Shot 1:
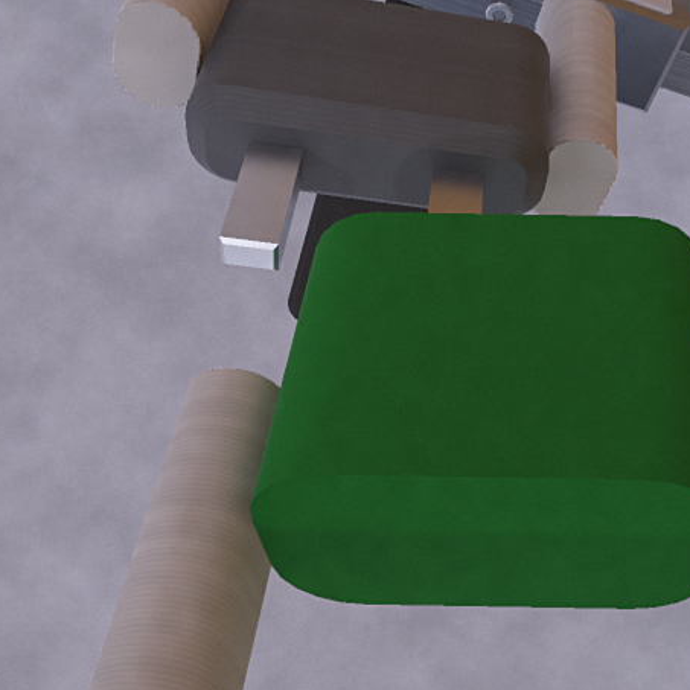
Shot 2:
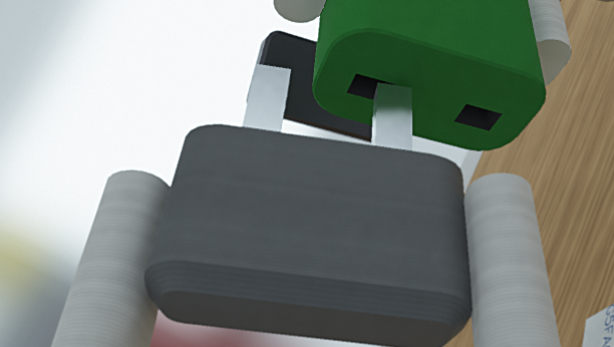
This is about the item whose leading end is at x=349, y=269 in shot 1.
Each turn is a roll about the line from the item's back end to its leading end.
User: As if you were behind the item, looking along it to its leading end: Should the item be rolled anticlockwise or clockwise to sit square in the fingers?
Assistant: Anticlockwise
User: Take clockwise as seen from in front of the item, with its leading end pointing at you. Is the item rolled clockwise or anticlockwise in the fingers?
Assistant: Anticlockwise
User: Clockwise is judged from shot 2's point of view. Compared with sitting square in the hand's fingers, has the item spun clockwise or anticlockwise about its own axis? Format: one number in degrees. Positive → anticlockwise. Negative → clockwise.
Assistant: -9.6
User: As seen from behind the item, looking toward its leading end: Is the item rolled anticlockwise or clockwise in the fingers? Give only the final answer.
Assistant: Clockwise
